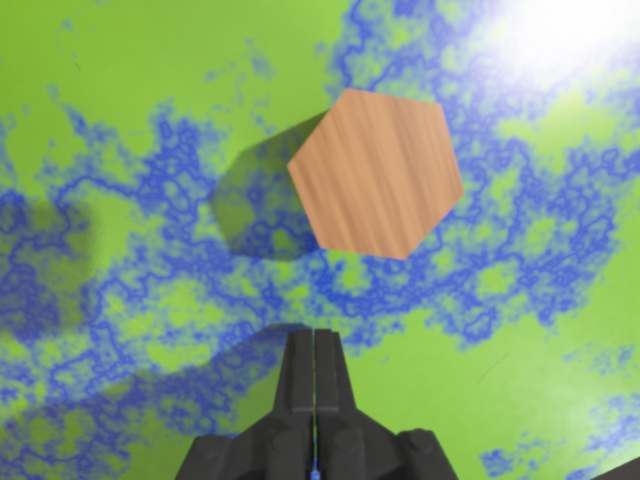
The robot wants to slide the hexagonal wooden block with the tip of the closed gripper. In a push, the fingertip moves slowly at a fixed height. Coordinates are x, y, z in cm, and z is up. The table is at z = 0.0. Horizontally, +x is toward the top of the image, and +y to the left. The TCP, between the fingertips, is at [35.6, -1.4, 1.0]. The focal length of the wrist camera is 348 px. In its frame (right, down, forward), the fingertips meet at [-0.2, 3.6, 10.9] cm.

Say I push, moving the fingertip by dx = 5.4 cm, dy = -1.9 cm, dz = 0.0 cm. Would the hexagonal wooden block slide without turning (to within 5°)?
No

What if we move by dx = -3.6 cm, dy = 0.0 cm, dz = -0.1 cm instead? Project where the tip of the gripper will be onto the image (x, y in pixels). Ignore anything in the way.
[314, 445]

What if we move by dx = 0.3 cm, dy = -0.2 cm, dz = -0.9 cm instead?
[320, 331]
